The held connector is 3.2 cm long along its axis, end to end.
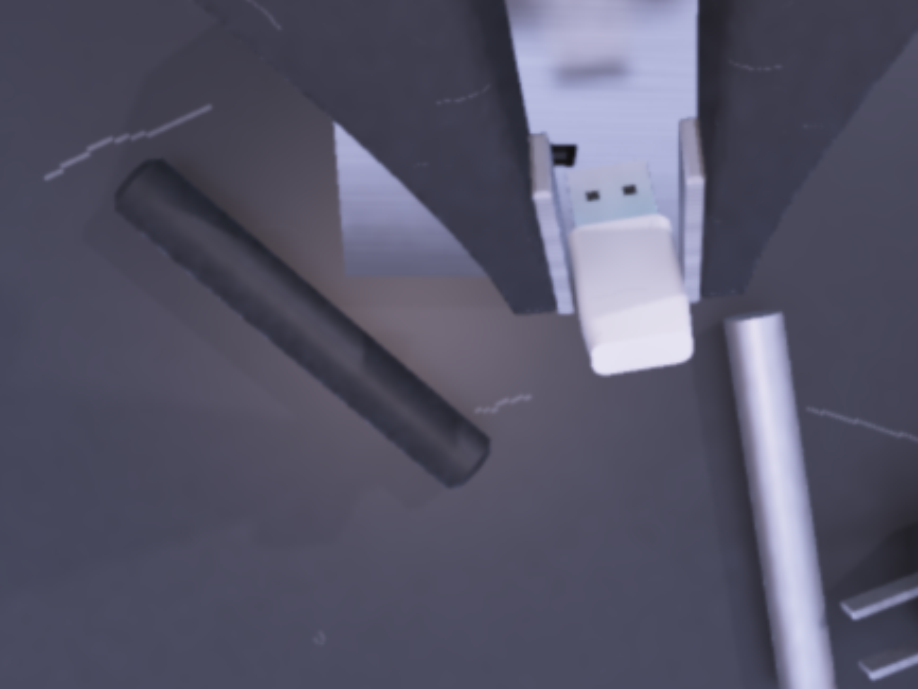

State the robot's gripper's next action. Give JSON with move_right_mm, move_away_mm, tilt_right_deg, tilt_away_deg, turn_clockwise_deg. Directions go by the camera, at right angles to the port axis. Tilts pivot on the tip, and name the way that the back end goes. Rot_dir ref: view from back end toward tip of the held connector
{"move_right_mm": -10.0, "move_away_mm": 5.1, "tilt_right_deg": -2, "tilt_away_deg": 0, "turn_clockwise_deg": 12}
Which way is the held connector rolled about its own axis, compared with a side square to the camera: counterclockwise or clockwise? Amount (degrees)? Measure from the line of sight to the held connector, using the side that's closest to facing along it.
4.2° clockwise
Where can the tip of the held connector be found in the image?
(606, 174)
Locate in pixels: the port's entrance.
(536, 154)
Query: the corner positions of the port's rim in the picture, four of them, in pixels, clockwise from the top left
(497, 142), (578, 144), (574, 167), (495, 165)
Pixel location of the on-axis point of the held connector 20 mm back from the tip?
(627, 281)
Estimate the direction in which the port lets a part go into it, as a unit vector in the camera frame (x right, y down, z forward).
[-0.10, -0.84, 0.53]
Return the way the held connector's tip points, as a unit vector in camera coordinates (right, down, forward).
[-0.13, -0.83, 0.54]
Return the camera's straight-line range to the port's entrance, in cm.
18.3 cm
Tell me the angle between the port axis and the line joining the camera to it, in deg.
45.7
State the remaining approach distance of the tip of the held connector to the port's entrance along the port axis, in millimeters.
11 mm
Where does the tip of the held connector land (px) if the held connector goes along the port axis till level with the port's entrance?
(598, 122)
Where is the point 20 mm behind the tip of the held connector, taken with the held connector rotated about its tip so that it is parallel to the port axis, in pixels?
(622, 282)
